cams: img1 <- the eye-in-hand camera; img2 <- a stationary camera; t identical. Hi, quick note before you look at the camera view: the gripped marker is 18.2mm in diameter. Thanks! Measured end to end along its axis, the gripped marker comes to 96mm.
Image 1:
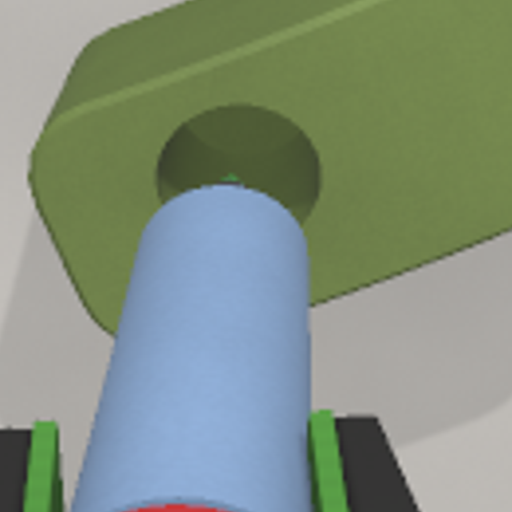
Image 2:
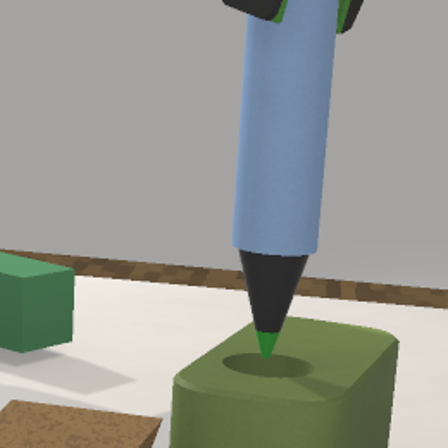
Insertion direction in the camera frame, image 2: [-0.09, 0.94, 0.32]
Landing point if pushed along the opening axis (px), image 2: (265, 365)
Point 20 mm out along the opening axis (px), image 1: (232, 242)
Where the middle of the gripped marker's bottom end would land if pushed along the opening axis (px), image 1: (231, 177)
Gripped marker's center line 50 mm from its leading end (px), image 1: (209, 370)
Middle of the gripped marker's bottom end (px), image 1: (230, 182)
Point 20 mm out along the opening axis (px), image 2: (276, 274)
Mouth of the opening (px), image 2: (268, 365)
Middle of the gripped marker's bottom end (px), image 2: (265, 356)
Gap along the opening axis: 1.9 mm
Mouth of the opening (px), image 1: (238, 179)
